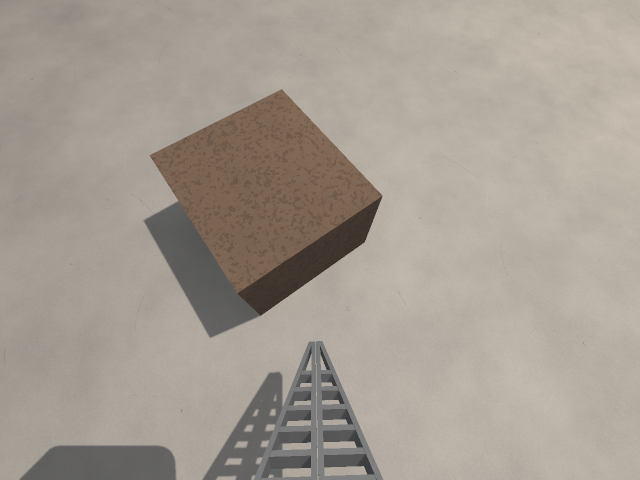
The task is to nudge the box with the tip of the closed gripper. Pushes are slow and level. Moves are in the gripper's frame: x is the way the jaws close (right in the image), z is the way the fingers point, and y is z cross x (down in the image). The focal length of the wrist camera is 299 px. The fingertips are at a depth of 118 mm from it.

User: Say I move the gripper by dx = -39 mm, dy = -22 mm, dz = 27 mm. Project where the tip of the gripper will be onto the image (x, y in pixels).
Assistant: (226, 263)

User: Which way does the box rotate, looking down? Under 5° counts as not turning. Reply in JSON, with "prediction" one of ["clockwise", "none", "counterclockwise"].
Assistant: {"prediction": "clockwise"}
